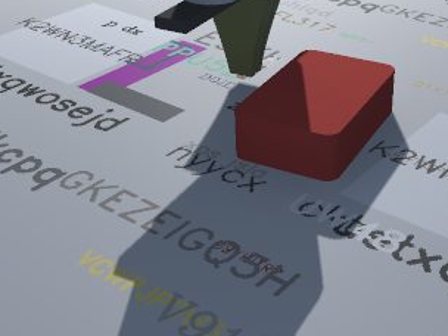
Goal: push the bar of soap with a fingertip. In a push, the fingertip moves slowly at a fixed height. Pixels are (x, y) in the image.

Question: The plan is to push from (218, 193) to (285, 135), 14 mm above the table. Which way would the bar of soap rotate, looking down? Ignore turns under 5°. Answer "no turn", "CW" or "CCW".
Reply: no turn
